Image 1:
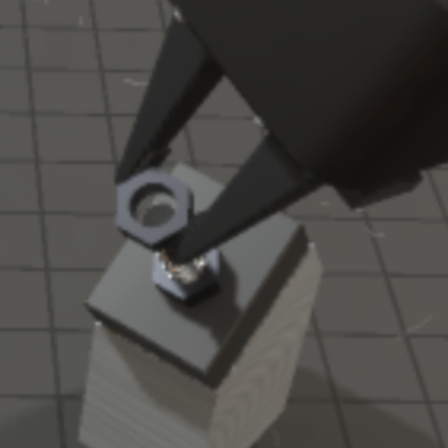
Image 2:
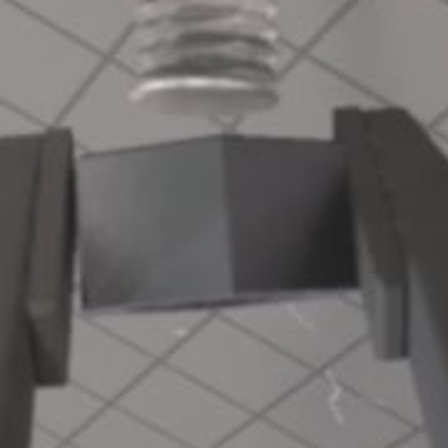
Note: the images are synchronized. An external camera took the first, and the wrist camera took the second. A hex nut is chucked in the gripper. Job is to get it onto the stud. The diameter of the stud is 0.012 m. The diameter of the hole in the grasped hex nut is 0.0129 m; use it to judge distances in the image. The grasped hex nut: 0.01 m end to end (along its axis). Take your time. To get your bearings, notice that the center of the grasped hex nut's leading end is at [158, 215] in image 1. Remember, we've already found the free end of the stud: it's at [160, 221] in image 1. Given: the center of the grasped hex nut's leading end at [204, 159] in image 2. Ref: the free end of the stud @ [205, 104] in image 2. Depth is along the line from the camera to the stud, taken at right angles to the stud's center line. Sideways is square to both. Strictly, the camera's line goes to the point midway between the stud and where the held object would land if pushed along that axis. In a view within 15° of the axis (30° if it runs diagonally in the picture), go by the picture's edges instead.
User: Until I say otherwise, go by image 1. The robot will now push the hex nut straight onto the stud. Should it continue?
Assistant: Not yet. Swing the hex nut's tail end 5° farther from the camera, pivoting on its leading end. Then push it straight on.
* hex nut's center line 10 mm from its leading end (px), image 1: [152, 205]
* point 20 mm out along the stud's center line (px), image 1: [145, 195]
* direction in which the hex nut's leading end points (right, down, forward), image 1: [0.28, 0.28, 0.92]
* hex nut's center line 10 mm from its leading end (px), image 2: [214, 301]
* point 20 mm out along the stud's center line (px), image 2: [200, 389]
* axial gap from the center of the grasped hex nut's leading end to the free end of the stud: 4 mm
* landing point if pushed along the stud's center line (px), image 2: [205, 103]
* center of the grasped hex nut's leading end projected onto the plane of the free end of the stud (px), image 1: [161, 221]

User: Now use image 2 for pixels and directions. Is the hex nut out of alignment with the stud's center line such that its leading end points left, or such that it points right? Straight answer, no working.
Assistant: left

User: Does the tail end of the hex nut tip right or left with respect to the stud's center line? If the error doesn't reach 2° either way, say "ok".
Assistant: right
